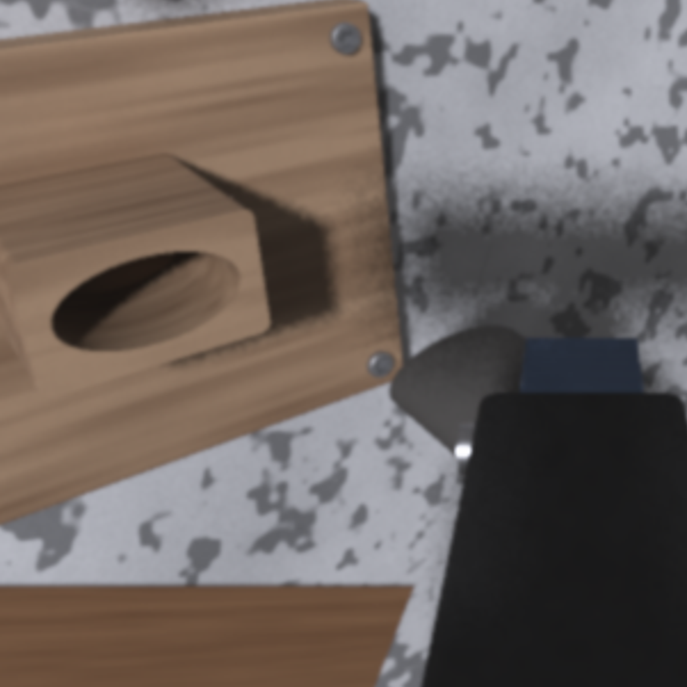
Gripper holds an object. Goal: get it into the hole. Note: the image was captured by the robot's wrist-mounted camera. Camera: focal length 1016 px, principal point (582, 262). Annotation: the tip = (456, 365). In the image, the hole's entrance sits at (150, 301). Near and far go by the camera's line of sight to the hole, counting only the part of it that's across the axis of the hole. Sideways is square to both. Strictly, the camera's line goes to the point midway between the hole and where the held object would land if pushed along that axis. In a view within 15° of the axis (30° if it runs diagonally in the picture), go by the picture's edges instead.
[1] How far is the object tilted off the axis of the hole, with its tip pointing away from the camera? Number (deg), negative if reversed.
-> -2
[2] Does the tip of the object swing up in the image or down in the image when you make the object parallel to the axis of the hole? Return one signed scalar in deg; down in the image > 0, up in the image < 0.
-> 1
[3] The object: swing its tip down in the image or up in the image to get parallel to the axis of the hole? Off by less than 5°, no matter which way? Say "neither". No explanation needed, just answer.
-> neither
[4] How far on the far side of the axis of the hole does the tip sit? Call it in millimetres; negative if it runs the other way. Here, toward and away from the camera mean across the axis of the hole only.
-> 38.8
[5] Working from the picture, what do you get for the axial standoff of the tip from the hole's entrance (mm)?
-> 11.9 mm
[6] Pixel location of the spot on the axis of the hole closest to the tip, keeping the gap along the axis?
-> (180, 332)
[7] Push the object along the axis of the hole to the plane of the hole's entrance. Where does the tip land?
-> (418, 338)
